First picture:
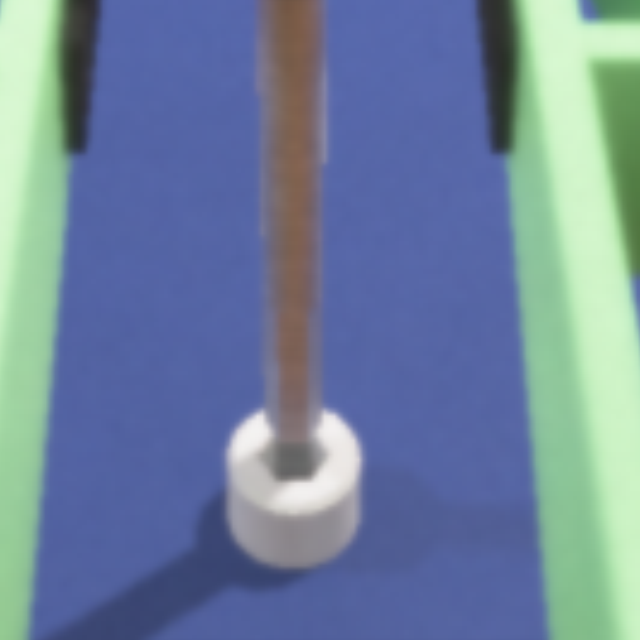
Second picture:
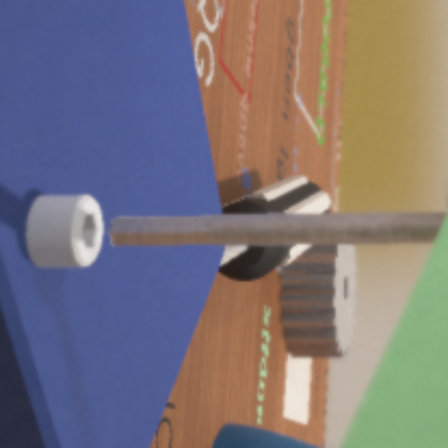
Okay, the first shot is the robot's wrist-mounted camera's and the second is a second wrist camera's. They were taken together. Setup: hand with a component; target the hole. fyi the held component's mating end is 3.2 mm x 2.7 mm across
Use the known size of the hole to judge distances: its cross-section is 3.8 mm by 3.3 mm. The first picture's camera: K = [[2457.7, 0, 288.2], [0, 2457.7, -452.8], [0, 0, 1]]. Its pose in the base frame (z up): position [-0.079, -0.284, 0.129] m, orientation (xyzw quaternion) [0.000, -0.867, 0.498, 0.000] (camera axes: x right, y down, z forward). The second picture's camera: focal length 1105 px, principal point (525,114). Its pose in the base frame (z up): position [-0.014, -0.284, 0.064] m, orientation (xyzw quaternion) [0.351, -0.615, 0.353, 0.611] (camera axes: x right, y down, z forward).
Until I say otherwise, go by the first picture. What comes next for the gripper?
It's lined up and straight, so push it straight in.
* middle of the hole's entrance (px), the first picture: (293,453)
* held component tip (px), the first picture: (293,424)
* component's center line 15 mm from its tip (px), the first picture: (292,220)
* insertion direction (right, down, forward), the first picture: [0.00, 0.86, 0.50]
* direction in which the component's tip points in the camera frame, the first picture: [0.01, 0.86, 0.50]
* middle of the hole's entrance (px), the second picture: (90,230)
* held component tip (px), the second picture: (114,231)
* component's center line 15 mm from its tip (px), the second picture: (263,229)
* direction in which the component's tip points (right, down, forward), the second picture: [-1.00, 0.01, 0.01]
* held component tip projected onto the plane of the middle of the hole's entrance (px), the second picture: (89,231)
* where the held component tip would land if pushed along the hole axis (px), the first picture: (293,454)
